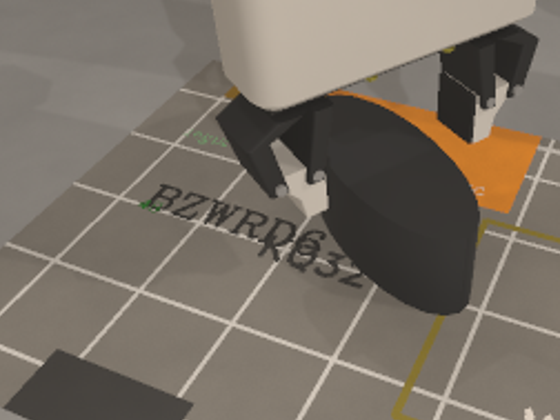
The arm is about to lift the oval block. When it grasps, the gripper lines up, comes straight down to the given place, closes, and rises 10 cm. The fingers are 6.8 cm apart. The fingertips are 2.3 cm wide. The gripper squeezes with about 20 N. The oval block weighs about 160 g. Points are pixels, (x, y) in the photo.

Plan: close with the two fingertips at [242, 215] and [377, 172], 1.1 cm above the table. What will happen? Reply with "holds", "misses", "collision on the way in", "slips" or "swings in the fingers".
collision on the way in
